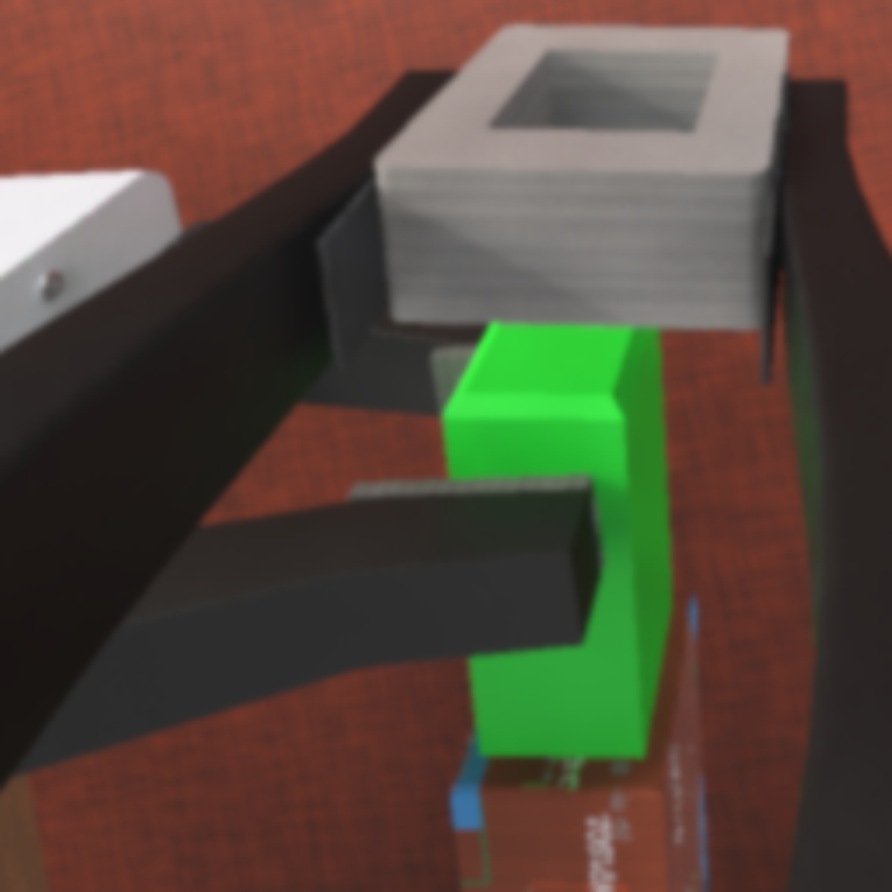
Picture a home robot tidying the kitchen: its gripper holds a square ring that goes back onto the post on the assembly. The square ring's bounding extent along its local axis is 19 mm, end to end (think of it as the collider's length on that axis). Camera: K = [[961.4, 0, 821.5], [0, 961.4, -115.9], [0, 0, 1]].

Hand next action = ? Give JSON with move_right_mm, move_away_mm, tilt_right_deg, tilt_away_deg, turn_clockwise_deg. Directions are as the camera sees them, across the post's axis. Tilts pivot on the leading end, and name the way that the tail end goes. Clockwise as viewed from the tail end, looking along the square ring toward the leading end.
{"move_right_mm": -9.3, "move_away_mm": 7.8, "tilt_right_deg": -1, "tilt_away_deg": 0, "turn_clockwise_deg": 0}
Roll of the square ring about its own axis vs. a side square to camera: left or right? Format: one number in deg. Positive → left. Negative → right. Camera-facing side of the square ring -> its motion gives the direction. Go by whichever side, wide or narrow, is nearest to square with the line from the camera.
14
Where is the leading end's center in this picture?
(619, 221)
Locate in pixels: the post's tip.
(558, 342)
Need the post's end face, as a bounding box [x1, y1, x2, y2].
[462, 297, 642, 395]
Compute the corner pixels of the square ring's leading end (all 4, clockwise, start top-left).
(512, 141), (788, 147), (767, 332), (383, 323)
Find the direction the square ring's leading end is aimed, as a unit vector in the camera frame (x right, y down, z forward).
[-0.01, 0.98, 0.21]
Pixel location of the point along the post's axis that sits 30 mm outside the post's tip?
(544, 153)
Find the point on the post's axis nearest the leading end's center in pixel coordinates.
(547, 201)
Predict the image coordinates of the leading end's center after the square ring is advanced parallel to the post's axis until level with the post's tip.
(627, 367)
